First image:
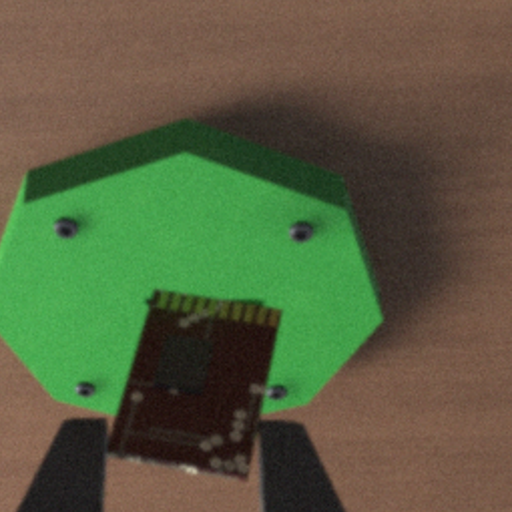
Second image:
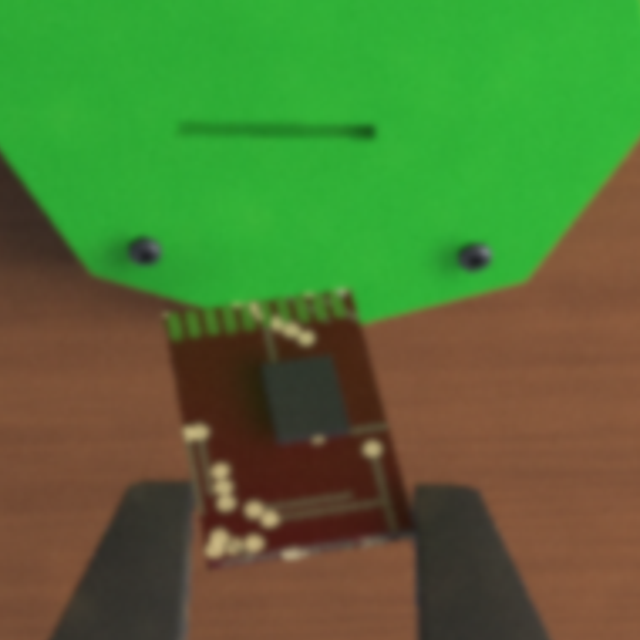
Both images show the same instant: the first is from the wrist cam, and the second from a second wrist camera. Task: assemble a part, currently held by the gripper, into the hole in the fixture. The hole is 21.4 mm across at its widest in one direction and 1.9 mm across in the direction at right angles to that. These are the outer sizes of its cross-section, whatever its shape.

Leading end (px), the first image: (218, 301)
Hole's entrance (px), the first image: (204, 302)
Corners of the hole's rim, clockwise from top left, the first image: (145, 297), (264, 299), (263, 307), (145, 305)
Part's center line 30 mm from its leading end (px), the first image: (179, 451)
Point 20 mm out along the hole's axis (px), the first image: (204, 391)
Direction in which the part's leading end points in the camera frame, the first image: [0.21, -0.84, 0.51]
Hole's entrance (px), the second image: (275, 130)
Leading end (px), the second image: (257, 304)
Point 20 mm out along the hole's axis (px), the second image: (271, 268)
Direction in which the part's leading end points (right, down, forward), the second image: [-0.18, -0.85, 0.50]
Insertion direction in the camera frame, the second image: [0.01, -0.86, 0.51]
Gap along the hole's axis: 12.2 mm
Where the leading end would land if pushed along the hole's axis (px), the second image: (260, 225)
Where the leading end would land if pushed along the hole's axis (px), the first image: (217, 246)
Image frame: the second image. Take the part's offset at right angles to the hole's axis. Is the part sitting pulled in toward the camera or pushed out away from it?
Pushed out away from the camera, 13.7 mm.
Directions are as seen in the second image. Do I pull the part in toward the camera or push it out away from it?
Pull it in toward the camera, 13.7 mm.
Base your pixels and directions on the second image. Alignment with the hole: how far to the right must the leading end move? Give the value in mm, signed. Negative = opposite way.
1.3
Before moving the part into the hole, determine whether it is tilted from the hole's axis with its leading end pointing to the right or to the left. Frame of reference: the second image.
Left
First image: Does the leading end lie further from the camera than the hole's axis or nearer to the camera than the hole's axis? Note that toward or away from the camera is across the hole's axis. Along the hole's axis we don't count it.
Nearer
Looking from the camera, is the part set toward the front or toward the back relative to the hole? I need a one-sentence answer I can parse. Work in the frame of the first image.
It is set toward the front.
